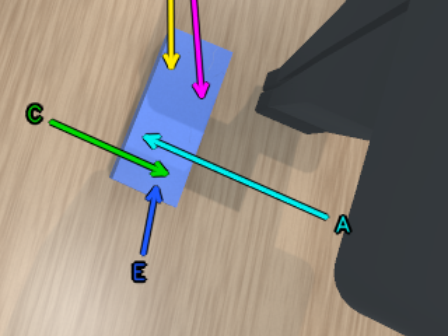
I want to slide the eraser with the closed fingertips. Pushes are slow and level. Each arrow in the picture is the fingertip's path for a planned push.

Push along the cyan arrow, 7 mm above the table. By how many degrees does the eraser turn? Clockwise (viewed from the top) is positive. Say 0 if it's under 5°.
40

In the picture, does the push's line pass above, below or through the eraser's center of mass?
Below it

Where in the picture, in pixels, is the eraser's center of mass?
(170, 115)

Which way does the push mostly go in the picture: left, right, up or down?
left

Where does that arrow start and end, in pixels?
From (326, 217) to (146, 137)
